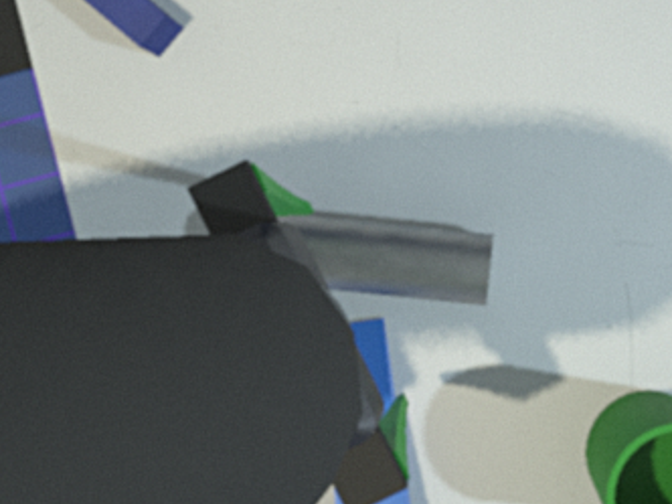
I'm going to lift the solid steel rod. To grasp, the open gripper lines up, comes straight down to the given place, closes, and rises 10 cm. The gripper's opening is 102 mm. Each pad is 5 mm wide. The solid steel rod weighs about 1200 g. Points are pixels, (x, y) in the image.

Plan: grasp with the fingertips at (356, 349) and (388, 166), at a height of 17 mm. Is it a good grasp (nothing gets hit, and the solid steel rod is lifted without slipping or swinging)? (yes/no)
yes
